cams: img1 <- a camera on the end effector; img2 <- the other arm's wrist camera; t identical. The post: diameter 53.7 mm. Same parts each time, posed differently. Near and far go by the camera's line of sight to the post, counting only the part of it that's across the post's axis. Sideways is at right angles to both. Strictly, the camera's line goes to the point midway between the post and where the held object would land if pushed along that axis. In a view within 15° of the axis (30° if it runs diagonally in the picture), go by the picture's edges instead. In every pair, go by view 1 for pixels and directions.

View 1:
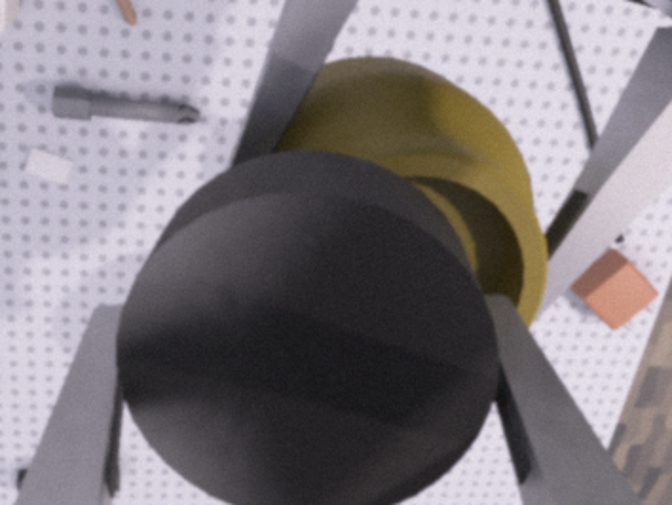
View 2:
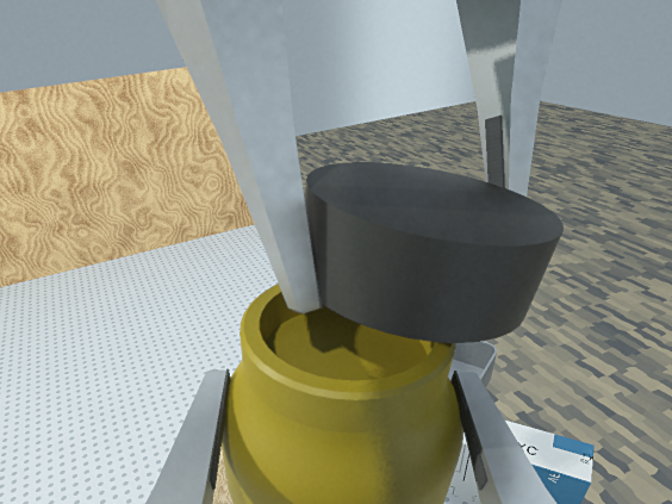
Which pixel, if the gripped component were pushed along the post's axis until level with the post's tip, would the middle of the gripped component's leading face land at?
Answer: (304, 294)

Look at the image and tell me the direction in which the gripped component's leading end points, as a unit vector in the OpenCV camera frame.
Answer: [0.10, -0.40, 0.91]

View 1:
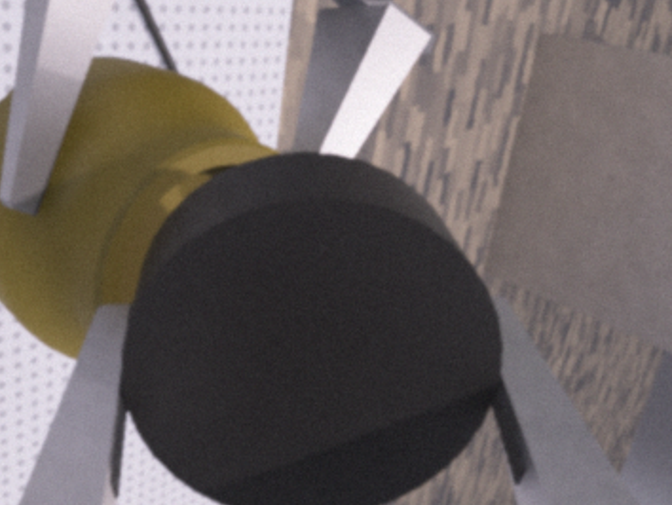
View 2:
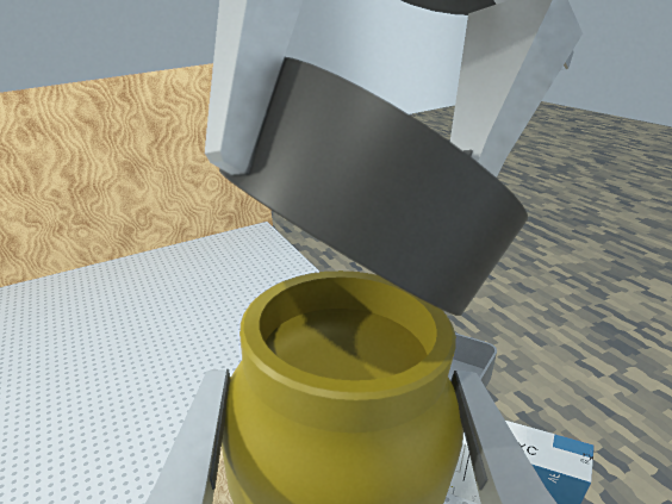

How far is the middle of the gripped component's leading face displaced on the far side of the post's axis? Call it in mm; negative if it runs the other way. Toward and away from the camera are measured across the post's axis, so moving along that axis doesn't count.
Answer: +2.2

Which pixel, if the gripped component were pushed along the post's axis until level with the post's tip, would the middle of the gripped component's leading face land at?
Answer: (232, 267)

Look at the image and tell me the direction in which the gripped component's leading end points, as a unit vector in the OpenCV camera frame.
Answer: [-0.03, -0.42, 0.90]

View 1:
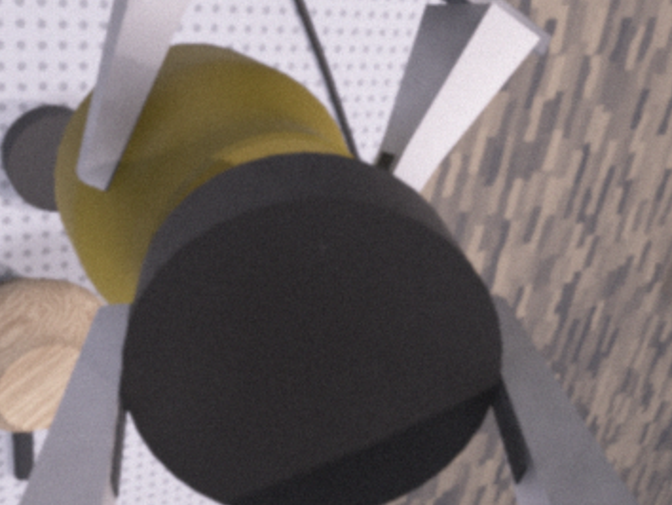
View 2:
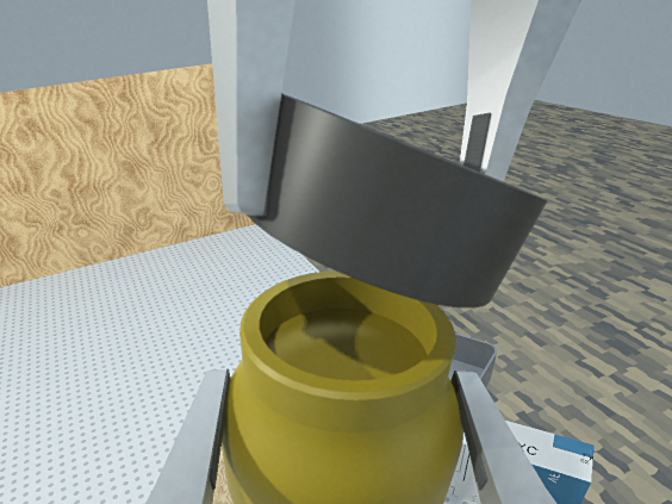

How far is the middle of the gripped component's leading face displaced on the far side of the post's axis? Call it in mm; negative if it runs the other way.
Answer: -2.5

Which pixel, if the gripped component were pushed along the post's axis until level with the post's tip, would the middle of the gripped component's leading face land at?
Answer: (257, 263)

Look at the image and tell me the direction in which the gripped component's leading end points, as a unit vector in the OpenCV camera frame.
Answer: [-0.03, -0.42, 0.90]
